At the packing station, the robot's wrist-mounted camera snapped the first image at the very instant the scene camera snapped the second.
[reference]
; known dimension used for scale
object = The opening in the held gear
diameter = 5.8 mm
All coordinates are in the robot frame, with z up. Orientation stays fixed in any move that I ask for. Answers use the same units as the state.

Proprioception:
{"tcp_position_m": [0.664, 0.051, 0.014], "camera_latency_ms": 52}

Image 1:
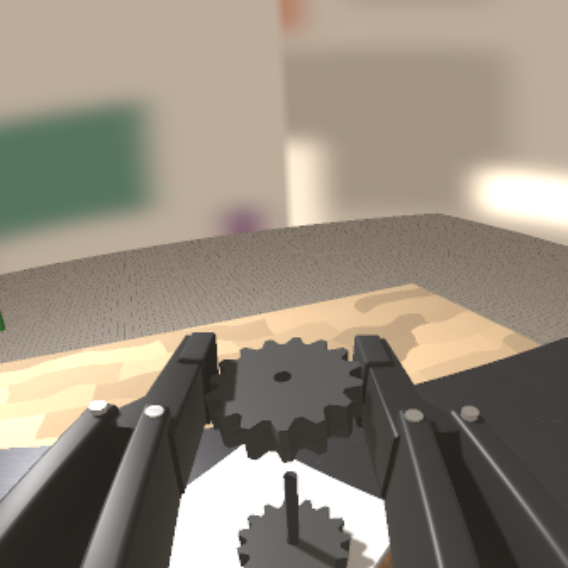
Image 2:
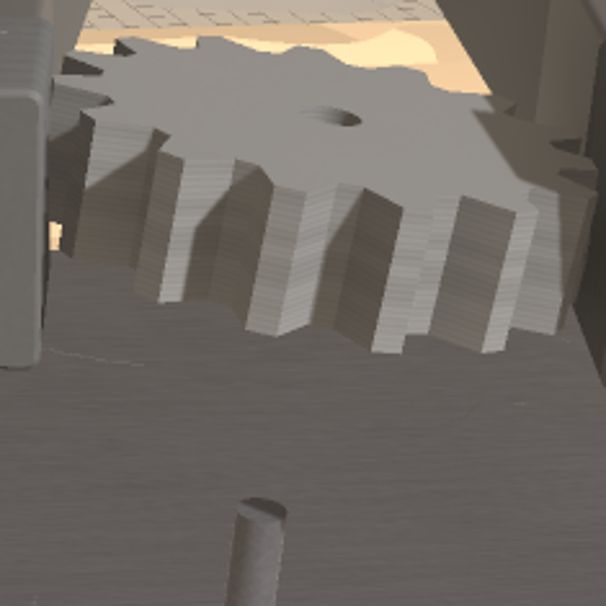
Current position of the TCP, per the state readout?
[0.664, 0.051, 0.014]
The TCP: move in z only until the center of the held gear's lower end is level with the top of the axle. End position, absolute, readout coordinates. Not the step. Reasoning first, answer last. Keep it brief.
Now at [0.664, 0.051, 0.014]
Move by [0.000, 0.000, -0.029]
x: 0.664 + 0.000 = 0.664
y: 0.051 + 0.000 = 0.051
z: 0.014 - 0.029 = -0.015
So: [0.664, 0.051, -0.015]
